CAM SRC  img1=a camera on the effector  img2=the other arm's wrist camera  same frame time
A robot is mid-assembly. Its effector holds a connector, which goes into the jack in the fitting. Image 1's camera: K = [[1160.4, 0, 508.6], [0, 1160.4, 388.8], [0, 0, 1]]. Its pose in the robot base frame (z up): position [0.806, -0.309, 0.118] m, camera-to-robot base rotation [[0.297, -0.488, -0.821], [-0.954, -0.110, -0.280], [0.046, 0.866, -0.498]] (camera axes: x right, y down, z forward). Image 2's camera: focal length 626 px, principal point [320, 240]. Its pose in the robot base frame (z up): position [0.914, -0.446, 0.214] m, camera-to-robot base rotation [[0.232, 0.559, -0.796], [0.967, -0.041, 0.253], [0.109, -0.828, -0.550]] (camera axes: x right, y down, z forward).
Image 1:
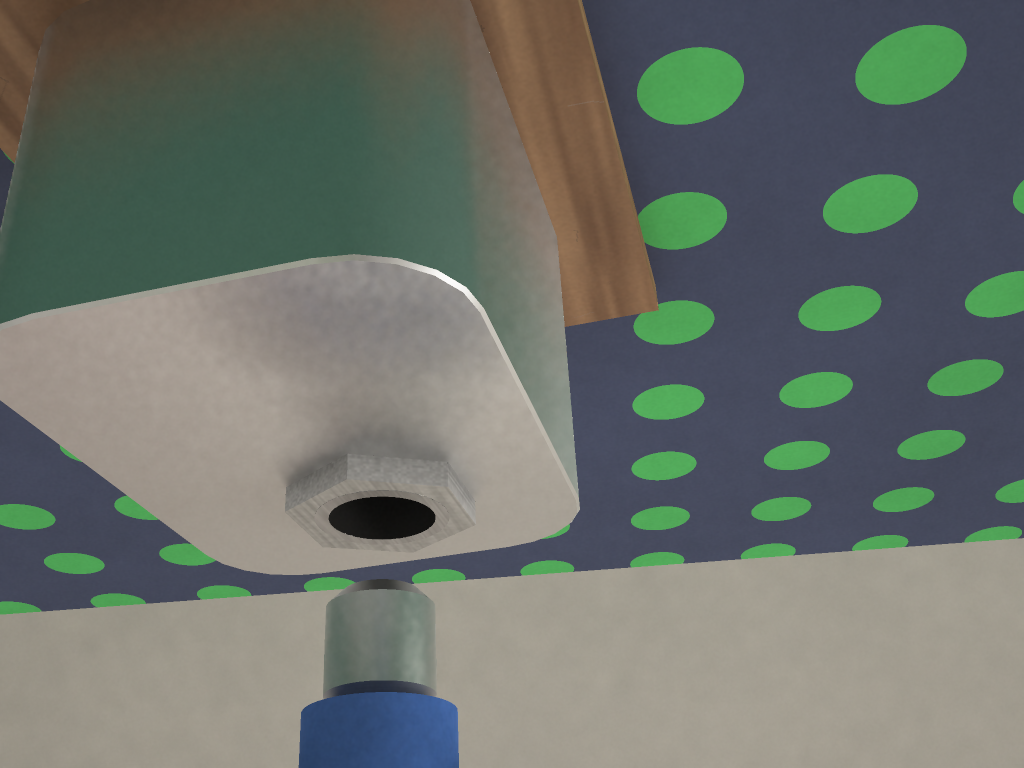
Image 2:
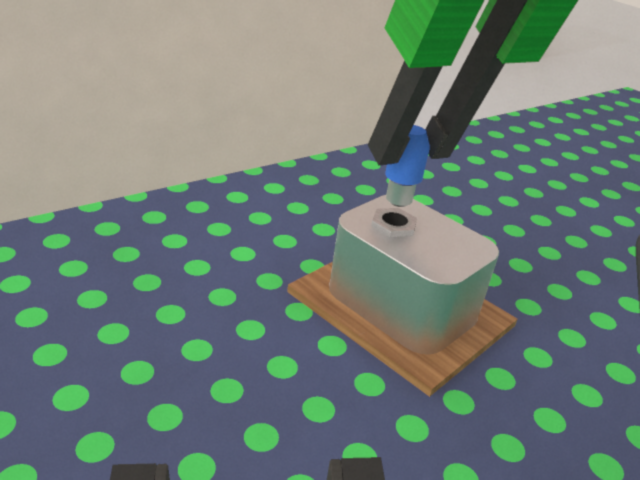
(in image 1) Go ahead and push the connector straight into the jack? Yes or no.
Yes. It's lined up and straight, so guide it straight in.
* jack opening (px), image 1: [382, 518]
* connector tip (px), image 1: [381, 592]
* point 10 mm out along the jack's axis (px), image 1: [381, 597]
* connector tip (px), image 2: [398, 202]
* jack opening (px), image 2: [394, 219]
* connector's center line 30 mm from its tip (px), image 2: [410, 143]
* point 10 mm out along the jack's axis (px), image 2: [398, 201]
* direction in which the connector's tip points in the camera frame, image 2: [-0.11, 0.83, 0.55]
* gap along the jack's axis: 9 mm
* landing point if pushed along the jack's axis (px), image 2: [395, 219]
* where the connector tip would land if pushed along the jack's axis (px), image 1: [381, 518]
